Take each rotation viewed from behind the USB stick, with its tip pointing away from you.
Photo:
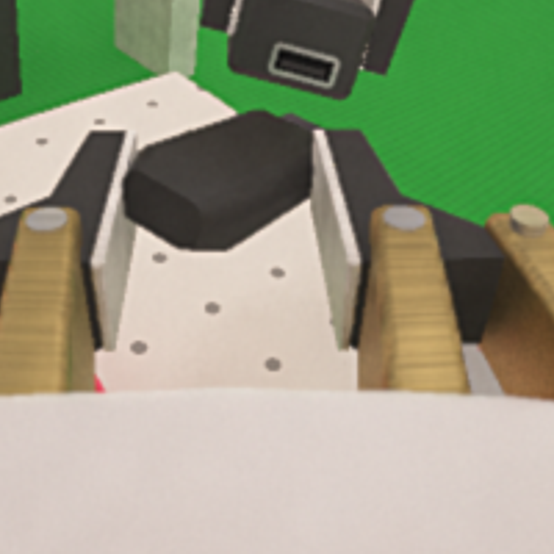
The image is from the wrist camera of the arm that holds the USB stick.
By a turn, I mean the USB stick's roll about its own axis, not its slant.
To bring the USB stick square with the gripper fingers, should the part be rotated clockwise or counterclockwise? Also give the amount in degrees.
counterclockwise, 19°
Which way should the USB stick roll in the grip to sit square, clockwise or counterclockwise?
counterclockwise
